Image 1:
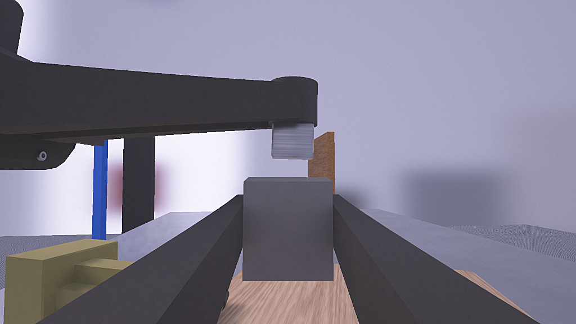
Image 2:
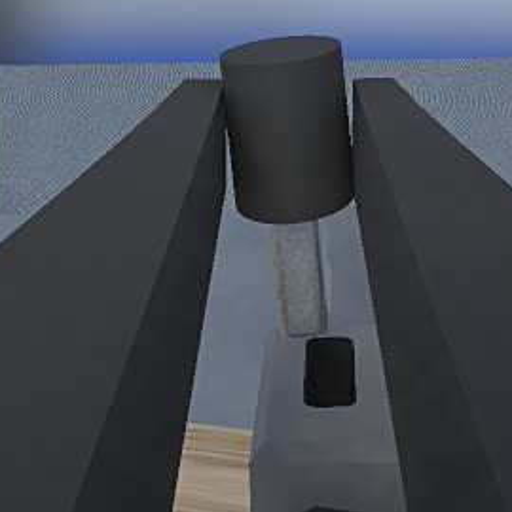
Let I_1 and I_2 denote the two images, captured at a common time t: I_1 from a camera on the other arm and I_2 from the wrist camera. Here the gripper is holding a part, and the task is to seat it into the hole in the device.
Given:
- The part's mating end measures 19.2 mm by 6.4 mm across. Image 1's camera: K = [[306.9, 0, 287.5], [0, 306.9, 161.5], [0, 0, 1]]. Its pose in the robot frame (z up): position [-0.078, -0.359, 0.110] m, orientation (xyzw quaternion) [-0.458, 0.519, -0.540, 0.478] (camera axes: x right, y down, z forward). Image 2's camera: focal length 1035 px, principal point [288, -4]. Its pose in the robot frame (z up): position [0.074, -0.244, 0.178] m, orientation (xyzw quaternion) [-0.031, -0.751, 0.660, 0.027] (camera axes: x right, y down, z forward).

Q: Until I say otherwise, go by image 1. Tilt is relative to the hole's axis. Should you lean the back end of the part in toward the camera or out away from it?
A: toward
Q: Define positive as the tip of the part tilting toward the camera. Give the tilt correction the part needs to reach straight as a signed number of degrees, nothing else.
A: -4.0
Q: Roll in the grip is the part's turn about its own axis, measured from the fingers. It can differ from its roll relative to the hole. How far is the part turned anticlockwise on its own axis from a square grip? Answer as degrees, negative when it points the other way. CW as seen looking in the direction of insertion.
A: -3.3
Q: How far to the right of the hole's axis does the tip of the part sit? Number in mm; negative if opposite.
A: -0.1
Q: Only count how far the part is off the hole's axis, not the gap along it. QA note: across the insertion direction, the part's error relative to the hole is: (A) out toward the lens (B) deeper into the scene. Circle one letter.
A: B
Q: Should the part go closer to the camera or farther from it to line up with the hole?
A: Closer
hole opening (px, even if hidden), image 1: [292, 177]
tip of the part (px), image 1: [292, 158]
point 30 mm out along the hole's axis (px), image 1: [292, 111]
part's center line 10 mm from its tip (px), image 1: [292, 136]
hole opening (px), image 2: [329, 369]
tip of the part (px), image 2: [307, 308]
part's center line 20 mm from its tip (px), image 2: [292, 165]
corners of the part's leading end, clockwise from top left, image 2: [289, 284], [330, 280], [328, 335], [281, 338]
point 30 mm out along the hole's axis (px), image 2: [323, 157]
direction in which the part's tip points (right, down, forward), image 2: [0.10, 0.99, 0.10]
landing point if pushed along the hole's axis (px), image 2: [309, 370]
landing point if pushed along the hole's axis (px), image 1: [292, 178]
